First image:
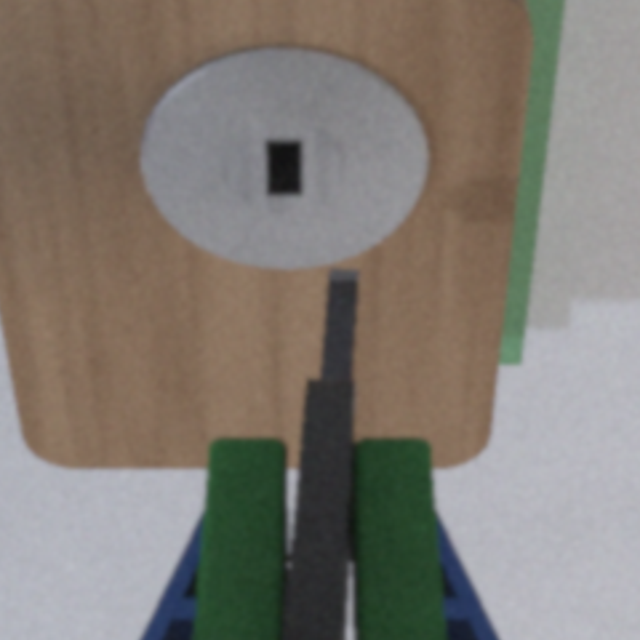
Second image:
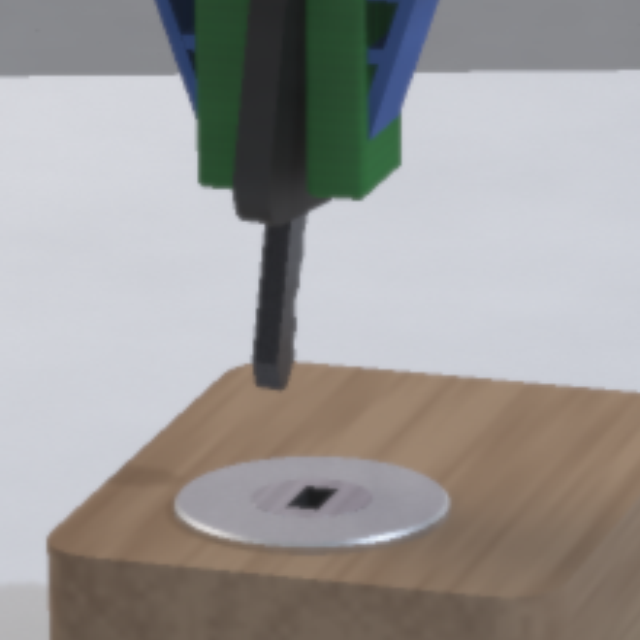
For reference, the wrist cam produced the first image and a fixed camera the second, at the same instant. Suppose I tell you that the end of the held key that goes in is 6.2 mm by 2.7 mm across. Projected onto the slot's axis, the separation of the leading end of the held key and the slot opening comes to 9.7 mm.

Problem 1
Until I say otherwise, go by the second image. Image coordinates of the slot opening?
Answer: x=312, y=498
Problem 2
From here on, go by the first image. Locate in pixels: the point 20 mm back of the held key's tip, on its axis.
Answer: x=330, y=468
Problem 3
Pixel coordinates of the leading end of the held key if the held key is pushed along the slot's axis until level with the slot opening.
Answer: x=343, y=204
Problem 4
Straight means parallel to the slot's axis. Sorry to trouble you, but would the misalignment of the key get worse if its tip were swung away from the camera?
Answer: No
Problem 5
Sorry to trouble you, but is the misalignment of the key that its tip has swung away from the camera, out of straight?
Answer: No
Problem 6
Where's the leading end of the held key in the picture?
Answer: x=344, y=275
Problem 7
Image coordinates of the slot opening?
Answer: x=284, y=168
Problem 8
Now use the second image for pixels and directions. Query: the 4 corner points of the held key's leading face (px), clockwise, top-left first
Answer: x=255, y=386, x=261, y=383, x=286, y=387, x=281, y=391
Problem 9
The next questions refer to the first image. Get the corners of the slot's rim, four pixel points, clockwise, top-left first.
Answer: x=265, y=140, x=302, y=140, x=302, y=195, x=267, y=195
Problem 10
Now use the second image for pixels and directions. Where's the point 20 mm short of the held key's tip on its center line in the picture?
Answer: x=289, y=191
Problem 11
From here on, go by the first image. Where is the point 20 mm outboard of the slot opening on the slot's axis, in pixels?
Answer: x=279, y=322
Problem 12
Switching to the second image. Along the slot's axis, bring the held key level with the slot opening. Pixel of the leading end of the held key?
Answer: x=272, y=479
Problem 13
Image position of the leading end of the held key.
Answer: x=271, y=387
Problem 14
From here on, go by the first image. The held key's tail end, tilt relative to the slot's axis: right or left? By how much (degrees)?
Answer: left, 4°
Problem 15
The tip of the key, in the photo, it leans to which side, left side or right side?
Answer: right
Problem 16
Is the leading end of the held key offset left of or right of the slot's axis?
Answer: right
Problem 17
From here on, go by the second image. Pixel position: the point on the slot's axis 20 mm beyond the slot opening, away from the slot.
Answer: x=310, y=306
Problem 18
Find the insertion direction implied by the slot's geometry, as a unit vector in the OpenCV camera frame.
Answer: [-0.01, 0.93, 0.36]
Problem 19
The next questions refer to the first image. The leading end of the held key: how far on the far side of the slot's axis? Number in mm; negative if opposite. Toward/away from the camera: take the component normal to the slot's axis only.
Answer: +4.6
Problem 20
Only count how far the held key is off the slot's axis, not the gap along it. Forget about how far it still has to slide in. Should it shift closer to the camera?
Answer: Yes
